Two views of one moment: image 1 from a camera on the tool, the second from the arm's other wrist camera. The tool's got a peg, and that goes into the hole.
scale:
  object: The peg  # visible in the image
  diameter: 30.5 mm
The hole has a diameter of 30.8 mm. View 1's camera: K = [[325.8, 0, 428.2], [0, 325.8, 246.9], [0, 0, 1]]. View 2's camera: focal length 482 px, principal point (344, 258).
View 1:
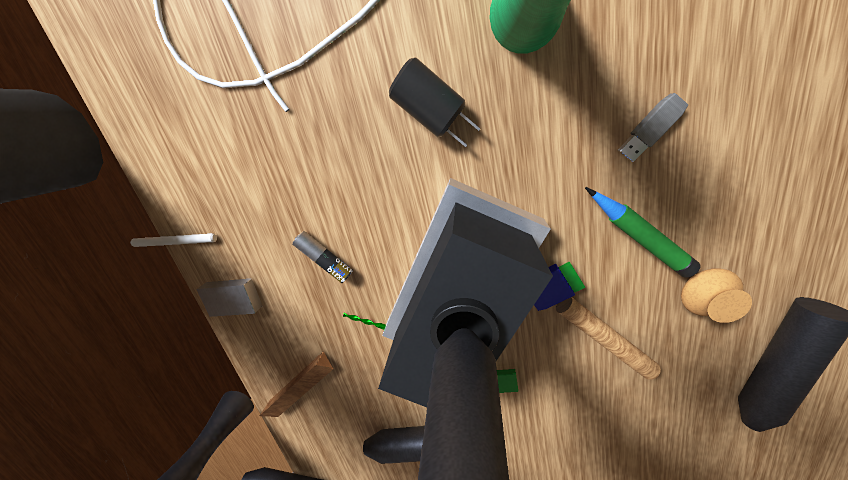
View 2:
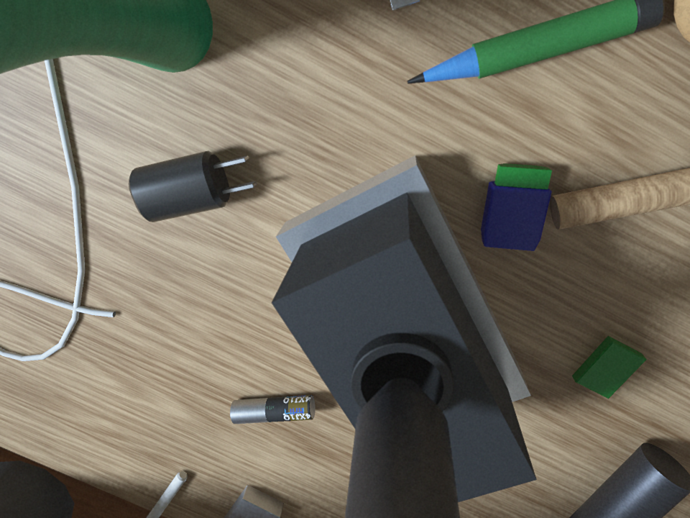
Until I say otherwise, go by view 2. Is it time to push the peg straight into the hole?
Yes. It's lined up and straight, so slide it straight in.
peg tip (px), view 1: (464, 339)
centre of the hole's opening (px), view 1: (464, 334)
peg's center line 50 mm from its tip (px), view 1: (463, 420)
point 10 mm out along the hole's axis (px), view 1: (464, 347)
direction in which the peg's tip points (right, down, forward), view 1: [0.10, -0.40, 0.91]
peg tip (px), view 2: (401, 393)
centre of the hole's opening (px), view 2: (401, 387)
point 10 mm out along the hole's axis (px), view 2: (401, 405)
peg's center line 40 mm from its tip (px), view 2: (401, 483)
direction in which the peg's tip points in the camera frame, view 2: [0.10, -0.40, 0.91]
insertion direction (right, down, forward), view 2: [0.10, -0.40, 0.91]
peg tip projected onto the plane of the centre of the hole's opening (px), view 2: (401, 387)
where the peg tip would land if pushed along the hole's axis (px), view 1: (464, 334)
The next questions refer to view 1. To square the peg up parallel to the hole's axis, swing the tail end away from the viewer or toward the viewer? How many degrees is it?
0.0°
